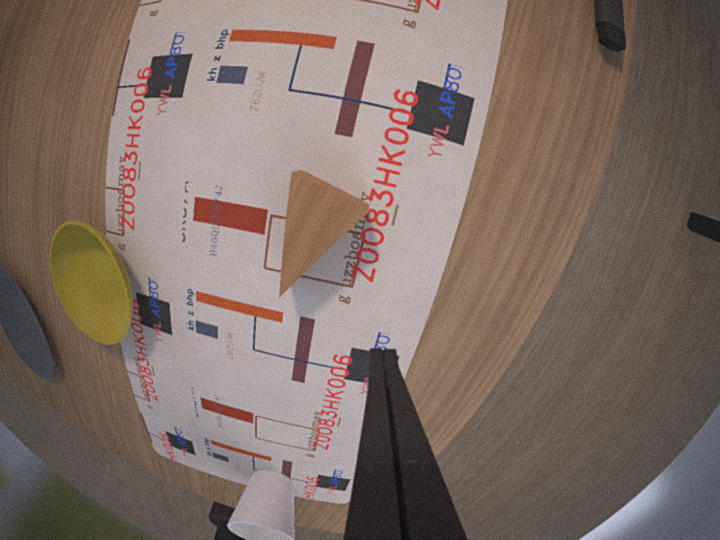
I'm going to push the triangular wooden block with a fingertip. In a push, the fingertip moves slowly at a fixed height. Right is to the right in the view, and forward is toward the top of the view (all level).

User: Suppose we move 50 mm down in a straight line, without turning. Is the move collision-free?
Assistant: Yes.
